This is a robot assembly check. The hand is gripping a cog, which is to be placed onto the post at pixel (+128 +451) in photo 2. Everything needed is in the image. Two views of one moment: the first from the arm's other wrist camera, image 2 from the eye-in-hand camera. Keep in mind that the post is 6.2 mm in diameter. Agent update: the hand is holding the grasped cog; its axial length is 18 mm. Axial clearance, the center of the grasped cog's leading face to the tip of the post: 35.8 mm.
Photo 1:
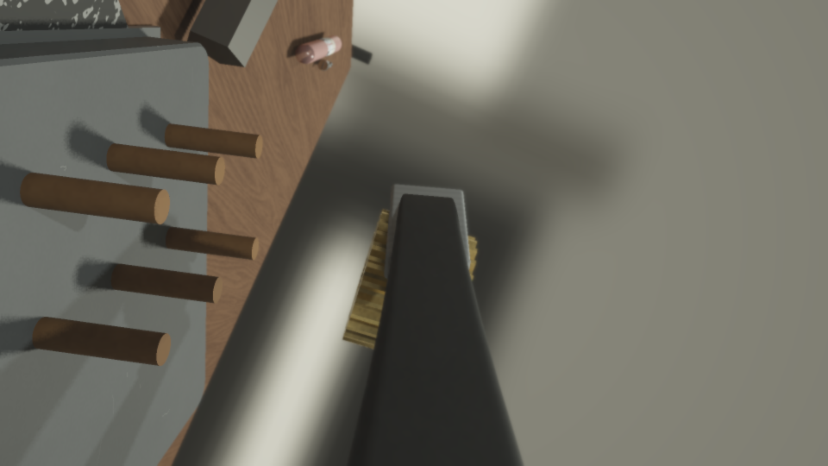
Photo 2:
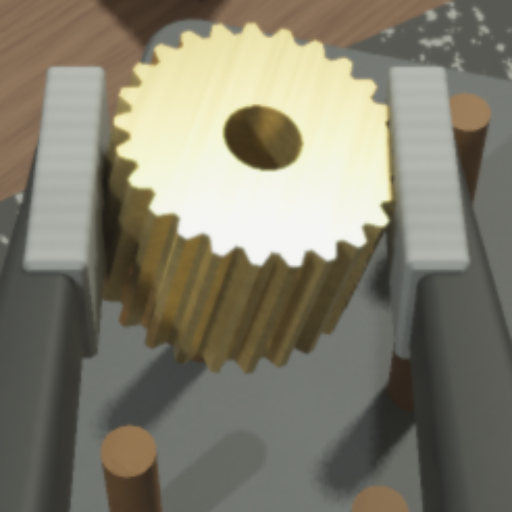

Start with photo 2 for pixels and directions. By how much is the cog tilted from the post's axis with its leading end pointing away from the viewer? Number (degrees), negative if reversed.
1

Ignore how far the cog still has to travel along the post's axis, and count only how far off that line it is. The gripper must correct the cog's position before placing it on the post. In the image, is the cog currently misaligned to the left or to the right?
To the right

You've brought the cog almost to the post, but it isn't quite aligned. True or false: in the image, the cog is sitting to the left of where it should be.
False

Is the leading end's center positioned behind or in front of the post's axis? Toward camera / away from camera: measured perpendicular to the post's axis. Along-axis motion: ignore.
Behind

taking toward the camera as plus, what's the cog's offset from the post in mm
-1.6 mm
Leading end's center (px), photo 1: (362, 273)
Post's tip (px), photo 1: (162, 206)
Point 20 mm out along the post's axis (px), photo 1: (273, 221)
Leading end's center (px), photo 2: (222, 252)
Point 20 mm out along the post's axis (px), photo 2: (116, 360)
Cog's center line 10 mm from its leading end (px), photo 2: (243, 191)
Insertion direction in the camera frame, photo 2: [0.00, 0.63, 0.78]
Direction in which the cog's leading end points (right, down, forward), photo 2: [-0.20, 0.61, 0.76]
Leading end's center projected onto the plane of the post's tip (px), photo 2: (225, 429)
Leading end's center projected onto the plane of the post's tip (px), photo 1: (175, 248)

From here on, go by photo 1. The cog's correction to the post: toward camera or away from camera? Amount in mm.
Toward camera, 8.4 mm.

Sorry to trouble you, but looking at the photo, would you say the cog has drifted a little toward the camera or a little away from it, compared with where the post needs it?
away
